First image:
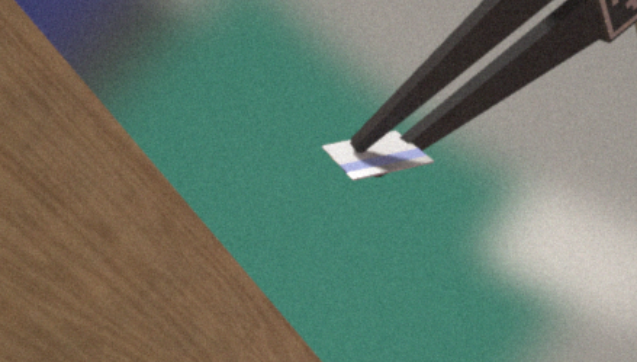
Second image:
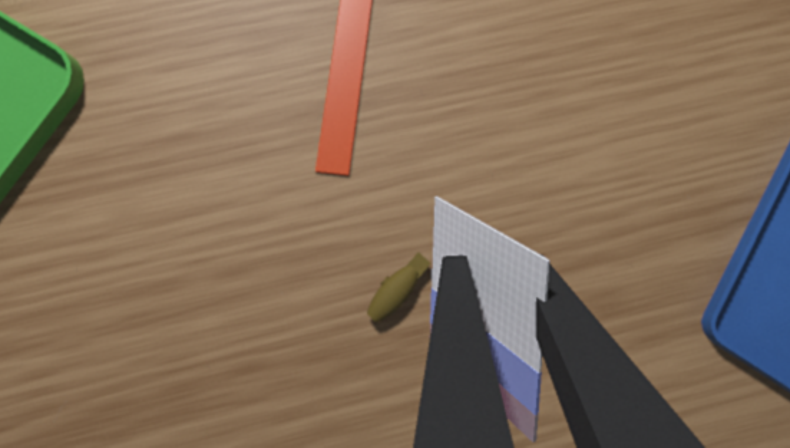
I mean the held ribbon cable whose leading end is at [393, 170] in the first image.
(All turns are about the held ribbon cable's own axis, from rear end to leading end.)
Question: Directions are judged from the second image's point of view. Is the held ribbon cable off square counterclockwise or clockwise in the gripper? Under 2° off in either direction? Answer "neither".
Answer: counterclockwise

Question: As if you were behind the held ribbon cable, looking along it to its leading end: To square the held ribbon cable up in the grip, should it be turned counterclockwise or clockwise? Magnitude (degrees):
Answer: clockwise, 30.2°
